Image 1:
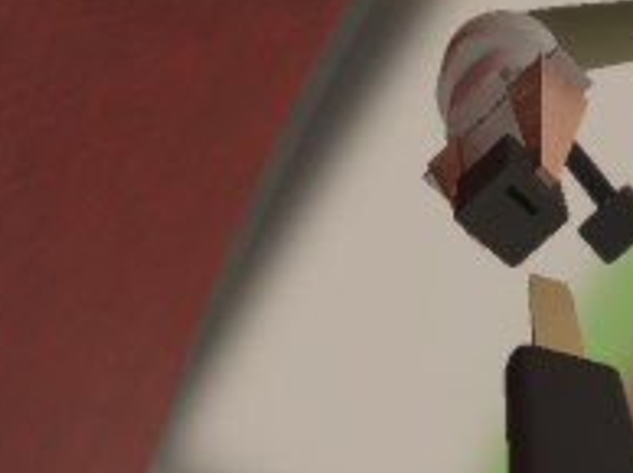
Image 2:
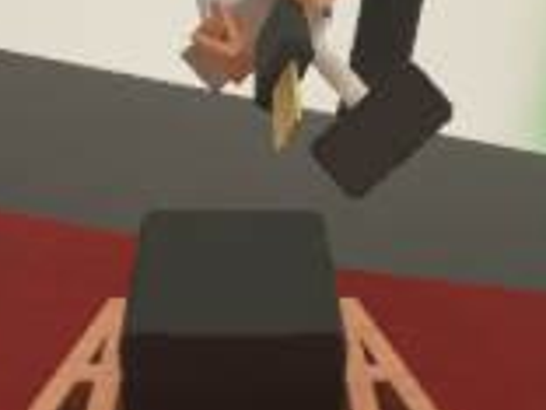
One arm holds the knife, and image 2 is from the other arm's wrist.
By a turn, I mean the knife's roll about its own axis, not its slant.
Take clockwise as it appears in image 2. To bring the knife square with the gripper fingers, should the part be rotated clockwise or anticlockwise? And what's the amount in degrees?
clockwise, 21 degrees

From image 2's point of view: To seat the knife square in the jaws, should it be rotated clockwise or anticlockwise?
clockwise

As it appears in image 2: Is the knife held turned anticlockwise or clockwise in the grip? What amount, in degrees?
anticlockwise, 21 degrees

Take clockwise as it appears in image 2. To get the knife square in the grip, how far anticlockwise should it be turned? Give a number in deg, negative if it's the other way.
-21
